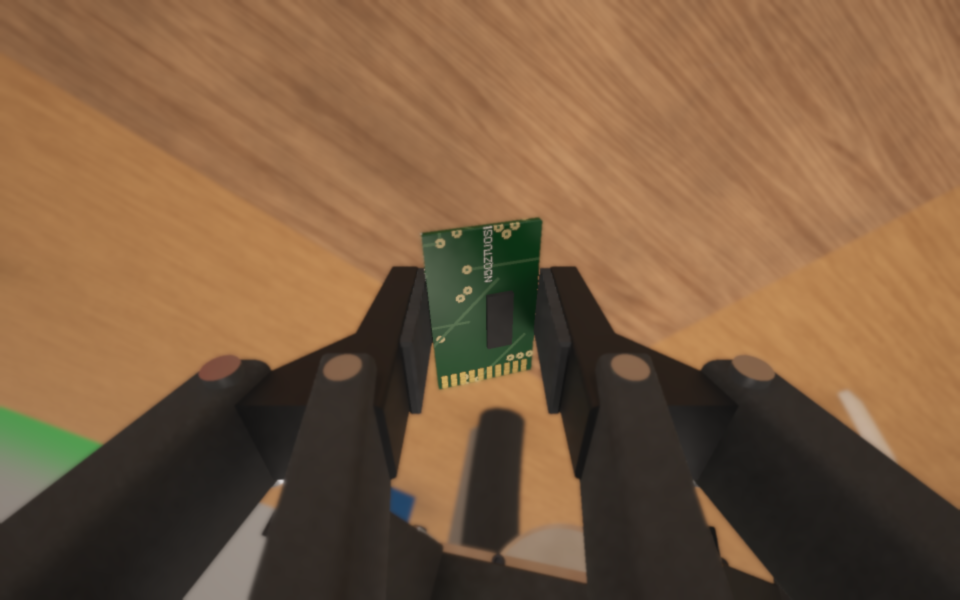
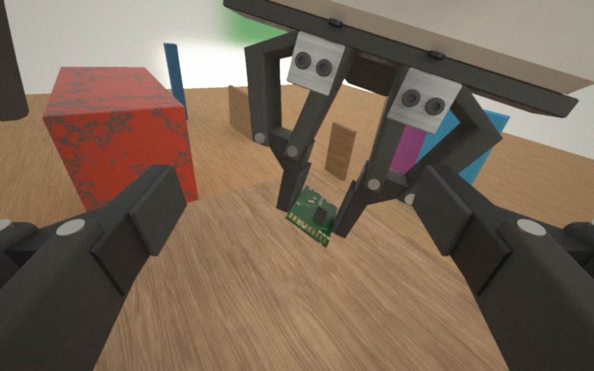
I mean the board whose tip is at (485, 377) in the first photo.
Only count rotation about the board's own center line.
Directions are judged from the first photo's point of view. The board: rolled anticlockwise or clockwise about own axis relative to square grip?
Anticlockwise
